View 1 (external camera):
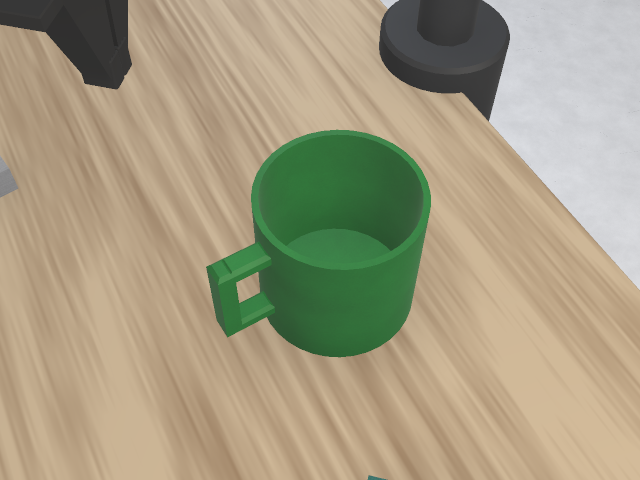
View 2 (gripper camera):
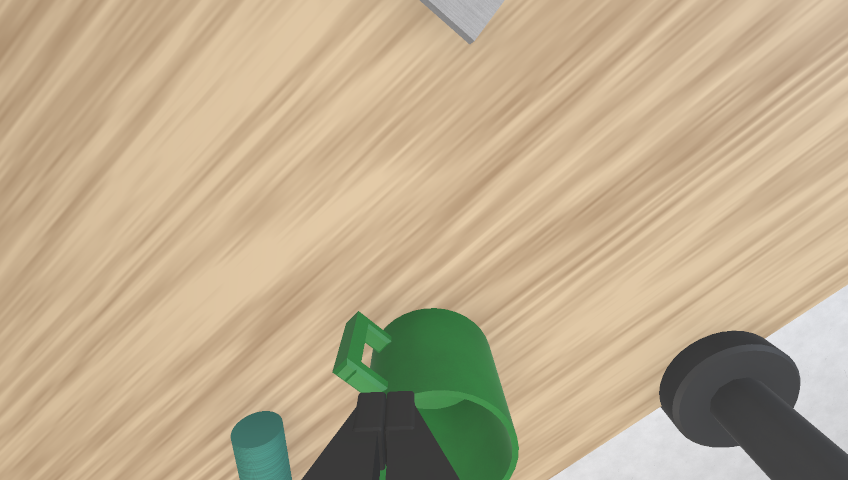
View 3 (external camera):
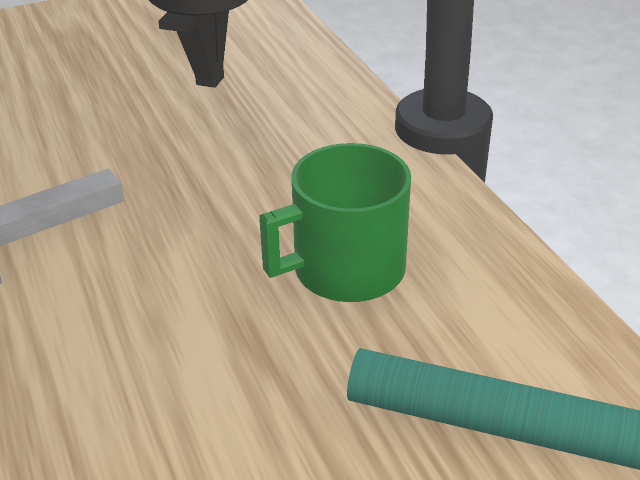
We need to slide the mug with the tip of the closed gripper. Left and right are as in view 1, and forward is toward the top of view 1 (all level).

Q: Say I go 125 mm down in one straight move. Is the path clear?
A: Yes.
